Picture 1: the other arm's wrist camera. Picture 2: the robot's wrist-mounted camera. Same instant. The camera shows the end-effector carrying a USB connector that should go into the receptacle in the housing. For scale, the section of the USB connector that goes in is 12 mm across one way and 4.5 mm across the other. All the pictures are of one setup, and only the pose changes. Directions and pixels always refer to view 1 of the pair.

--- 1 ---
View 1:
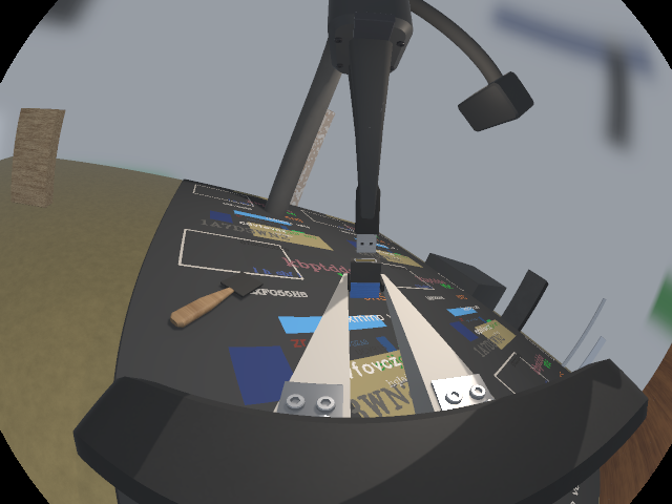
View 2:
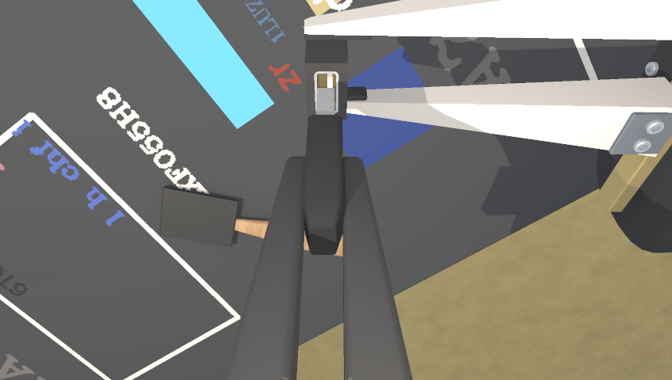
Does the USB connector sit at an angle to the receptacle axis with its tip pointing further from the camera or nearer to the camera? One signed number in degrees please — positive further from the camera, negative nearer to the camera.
0
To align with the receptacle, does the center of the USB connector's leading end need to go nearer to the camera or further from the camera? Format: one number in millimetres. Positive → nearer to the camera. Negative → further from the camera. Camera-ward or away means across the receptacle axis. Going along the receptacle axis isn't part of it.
0.0
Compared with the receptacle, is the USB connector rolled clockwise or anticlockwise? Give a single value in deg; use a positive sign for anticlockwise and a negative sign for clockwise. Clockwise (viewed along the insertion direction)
0
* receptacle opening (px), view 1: (365, 260)
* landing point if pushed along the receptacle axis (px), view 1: (365, 260)
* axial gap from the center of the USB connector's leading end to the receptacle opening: 5.6 mm

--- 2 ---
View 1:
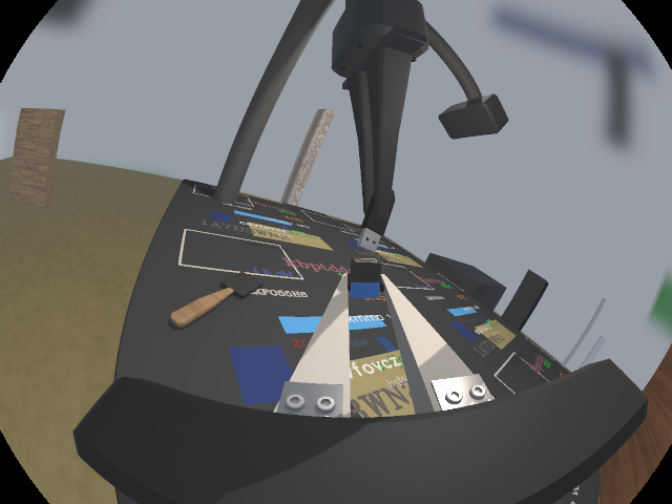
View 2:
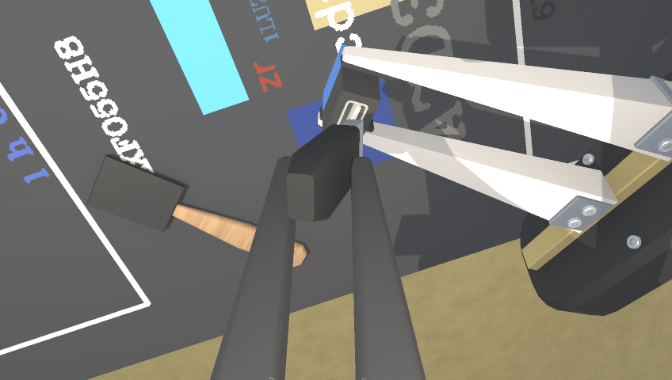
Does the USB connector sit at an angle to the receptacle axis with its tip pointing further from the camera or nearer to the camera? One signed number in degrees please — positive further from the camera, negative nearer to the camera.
-27
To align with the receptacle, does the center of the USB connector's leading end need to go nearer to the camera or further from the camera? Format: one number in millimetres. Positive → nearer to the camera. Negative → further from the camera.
-1.5
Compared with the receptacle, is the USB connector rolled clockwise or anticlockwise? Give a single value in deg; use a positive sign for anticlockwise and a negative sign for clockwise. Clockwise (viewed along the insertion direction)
22
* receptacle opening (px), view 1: (365, 260)
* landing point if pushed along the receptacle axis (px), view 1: (365, 261)
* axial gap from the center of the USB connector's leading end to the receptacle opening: 7.6 mm

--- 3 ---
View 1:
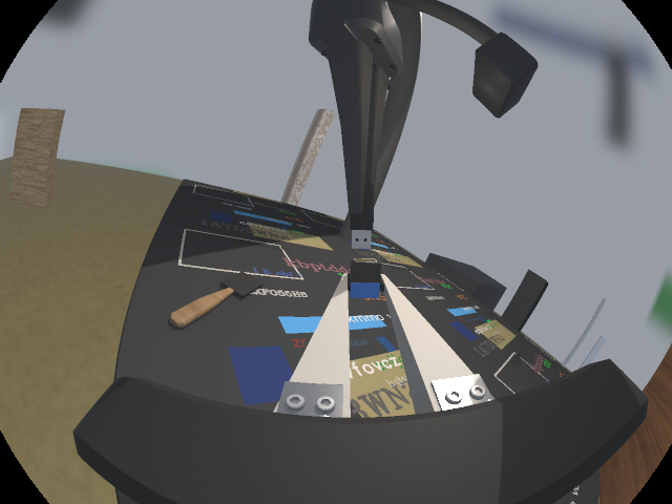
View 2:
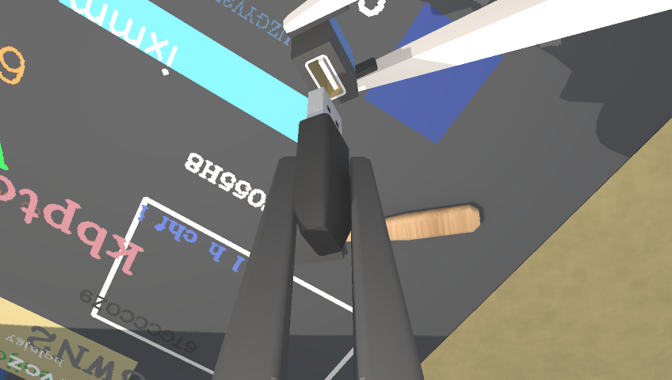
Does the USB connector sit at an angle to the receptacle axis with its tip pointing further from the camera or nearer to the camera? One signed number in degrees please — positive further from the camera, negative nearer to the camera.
-3
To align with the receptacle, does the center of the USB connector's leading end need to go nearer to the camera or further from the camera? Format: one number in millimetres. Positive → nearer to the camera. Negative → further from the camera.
1.7
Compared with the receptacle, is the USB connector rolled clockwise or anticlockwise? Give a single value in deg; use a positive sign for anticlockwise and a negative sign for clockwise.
-2
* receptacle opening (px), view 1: (365, 260)
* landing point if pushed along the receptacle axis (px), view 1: (360, 259)
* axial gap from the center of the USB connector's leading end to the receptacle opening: 7.4 mm

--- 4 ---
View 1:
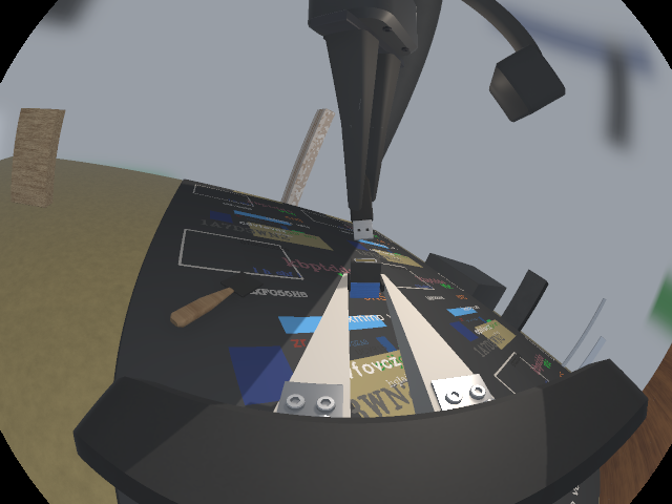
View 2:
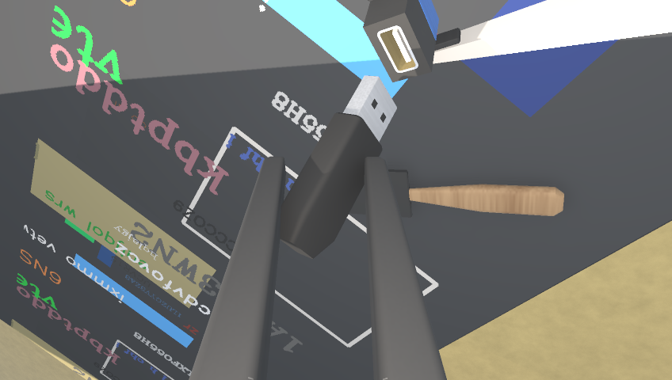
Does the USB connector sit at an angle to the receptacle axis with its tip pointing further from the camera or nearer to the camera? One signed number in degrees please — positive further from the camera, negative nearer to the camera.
-21
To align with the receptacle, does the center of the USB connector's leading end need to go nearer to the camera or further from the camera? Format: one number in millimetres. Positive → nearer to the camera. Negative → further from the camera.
3.1
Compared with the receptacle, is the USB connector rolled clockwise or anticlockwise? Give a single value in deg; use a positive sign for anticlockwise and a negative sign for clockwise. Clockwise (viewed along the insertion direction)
-3
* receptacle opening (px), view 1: (365, 260)
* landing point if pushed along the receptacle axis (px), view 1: (363, 258)
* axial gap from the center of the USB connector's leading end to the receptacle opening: 12.9 mm

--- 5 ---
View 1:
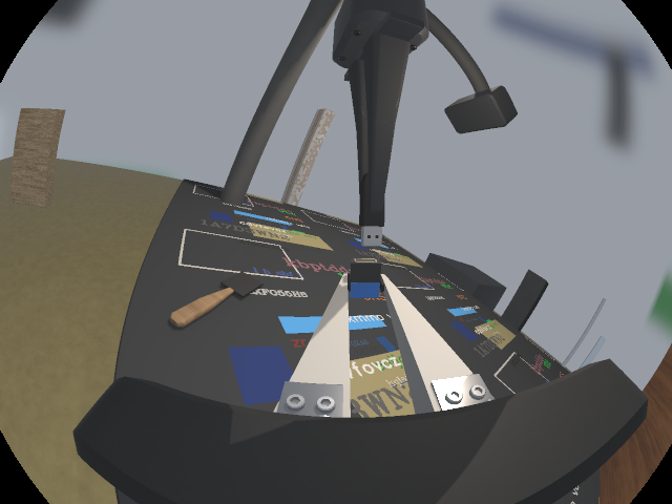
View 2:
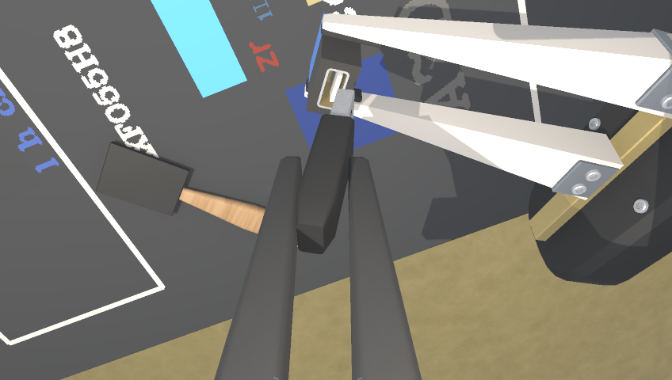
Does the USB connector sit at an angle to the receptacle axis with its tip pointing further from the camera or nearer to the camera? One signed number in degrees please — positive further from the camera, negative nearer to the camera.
-10
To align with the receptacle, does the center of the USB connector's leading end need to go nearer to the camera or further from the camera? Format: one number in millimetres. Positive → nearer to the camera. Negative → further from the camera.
-2.6
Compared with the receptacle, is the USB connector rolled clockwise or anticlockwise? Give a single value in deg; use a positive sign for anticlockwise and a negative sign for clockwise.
15
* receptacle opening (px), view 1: (365, 260)
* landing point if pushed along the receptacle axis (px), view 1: (370, 261)
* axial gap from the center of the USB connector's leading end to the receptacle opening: 10.2 mm
